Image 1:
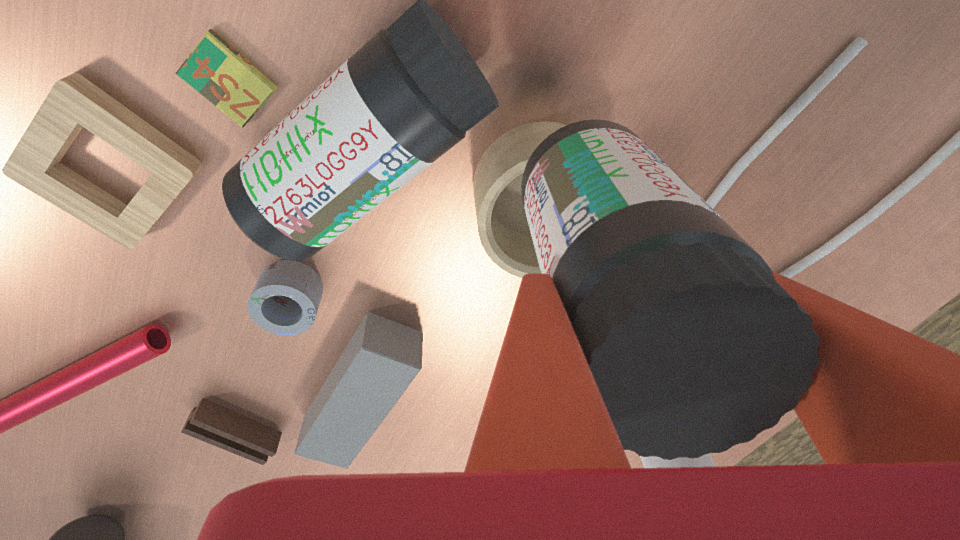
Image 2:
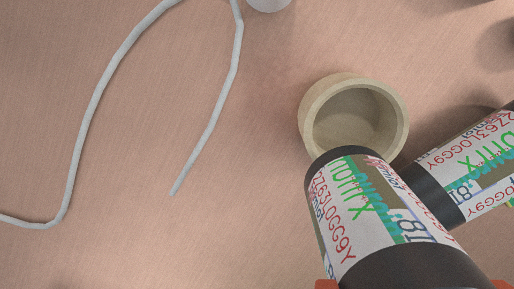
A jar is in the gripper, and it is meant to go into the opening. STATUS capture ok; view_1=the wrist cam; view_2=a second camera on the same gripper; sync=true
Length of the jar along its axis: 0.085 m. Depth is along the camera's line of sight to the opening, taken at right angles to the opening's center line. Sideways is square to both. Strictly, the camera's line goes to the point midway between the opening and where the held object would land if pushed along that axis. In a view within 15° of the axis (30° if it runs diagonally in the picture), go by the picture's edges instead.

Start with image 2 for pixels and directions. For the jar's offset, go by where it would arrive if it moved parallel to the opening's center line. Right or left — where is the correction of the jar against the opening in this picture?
Right
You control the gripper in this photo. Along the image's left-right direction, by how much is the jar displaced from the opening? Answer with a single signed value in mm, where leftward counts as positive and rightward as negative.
+6.1 mm
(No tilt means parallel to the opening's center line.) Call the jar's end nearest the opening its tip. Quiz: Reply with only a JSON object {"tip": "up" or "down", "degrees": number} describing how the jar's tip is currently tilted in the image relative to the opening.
{"tip": "up", "degrees": 5}
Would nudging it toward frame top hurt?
No
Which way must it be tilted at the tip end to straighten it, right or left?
right
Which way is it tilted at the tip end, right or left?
left
